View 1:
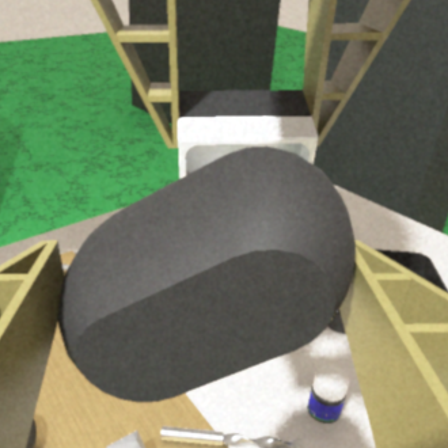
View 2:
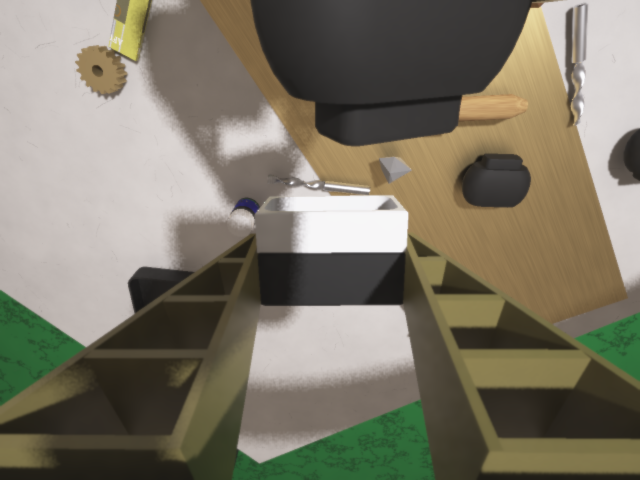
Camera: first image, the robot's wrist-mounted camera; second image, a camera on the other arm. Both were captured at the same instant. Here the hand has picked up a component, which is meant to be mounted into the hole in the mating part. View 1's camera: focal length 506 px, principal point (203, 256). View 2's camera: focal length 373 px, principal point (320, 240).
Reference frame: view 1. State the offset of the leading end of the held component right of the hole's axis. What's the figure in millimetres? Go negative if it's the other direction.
-12.0
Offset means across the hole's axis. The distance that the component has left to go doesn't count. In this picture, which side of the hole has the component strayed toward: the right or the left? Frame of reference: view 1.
It has strayed toward the left.
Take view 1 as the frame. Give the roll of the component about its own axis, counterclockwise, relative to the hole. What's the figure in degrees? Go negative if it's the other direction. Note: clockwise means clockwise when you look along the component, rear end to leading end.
30
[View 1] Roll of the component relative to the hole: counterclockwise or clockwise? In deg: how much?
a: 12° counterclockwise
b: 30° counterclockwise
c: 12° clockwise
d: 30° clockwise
b
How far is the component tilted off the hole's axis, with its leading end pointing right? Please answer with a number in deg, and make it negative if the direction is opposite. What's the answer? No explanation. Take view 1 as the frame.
0
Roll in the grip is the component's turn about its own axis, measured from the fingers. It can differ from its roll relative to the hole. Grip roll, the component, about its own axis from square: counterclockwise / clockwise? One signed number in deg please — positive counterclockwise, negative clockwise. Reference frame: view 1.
30
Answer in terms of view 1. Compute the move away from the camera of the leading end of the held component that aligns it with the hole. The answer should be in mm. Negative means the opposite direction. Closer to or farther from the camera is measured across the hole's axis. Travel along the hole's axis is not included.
6.0
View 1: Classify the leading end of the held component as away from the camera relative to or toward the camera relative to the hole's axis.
Toward
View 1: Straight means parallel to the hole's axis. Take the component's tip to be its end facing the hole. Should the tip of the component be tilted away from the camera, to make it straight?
No
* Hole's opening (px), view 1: (246, 170)
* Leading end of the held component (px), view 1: (200, 202)
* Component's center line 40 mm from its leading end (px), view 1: (200, 319)
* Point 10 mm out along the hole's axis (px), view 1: (249, 195)
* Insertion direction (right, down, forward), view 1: [-0.04, -0.74, 0.67]
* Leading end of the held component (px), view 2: (386, 131)
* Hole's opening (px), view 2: (330, 203)
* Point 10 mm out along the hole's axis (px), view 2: (330, 162)
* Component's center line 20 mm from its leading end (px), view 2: (396, 29)
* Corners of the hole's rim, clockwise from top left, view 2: (272, 197), (389, 196), (400, 209), (261, 211)
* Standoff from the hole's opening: 17.3 mm
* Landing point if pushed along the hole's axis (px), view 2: (383, 206)
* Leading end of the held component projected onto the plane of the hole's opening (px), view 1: (198, 157)
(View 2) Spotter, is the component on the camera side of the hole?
Yes
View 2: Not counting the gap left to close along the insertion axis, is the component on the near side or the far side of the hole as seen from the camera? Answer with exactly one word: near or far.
near
